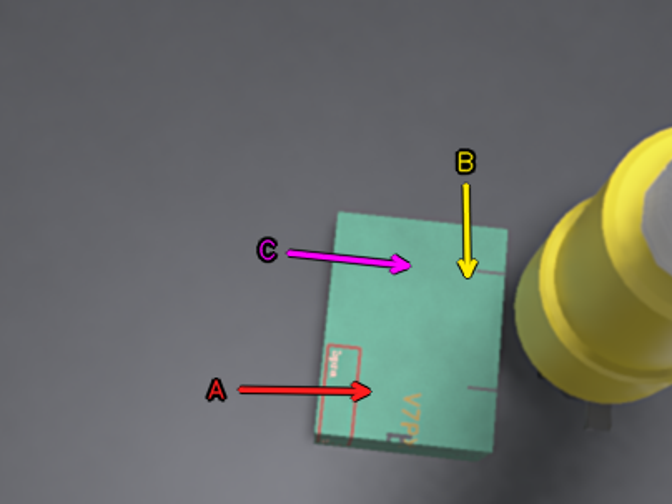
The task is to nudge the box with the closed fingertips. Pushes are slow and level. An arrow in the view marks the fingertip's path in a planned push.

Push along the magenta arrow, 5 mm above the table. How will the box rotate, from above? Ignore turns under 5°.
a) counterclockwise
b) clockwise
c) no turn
b
